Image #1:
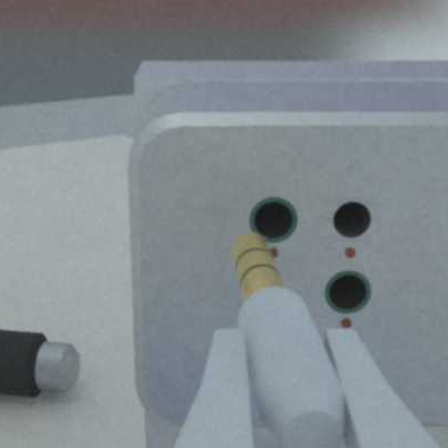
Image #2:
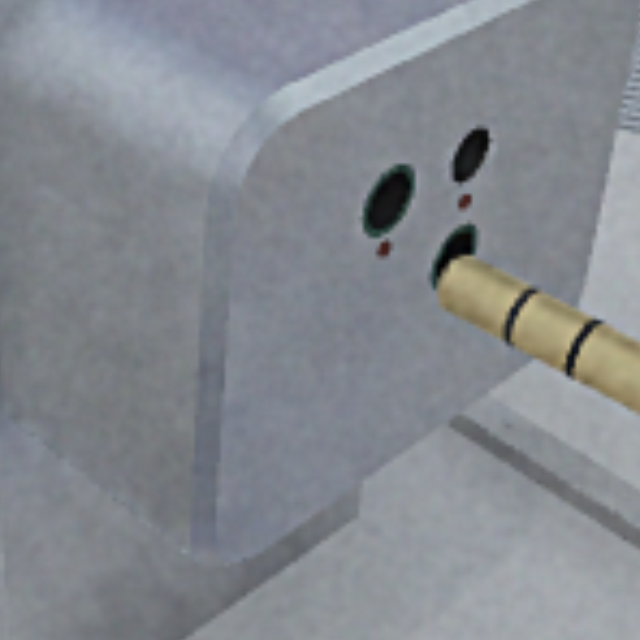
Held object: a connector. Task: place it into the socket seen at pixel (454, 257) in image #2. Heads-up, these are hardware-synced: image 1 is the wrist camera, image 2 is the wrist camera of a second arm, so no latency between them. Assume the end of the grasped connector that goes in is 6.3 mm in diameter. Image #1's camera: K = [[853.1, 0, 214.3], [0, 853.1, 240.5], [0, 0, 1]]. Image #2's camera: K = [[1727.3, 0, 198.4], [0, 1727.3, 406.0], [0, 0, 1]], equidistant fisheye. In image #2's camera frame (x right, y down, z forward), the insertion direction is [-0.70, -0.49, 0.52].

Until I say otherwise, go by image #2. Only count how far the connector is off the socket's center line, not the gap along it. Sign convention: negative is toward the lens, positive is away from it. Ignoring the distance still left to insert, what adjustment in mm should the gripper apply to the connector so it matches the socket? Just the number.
23.6
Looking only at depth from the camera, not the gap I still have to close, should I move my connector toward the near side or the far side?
Toward the far side.
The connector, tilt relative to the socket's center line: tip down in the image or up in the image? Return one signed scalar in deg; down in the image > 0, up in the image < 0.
3
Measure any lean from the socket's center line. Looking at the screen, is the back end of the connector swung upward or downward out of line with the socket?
upward
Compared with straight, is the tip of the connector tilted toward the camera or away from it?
The tip is tilted 2° toward the camera.
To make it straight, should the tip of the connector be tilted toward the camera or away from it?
The tip should be tilted 2° away from the camera.
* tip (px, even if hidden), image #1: [249, 248]
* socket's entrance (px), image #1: [347, 292]
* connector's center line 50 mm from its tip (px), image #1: [297, 391]
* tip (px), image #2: [449, 278]
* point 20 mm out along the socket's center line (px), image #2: [590, 336]
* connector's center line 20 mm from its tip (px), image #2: [612, 363]
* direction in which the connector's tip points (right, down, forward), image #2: [-0.74, -0.45, 0.50]
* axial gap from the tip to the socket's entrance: 12.7 mm
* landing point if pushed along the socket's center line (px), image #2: [357, 224]
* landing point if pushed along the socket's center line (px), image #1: [245, 224]
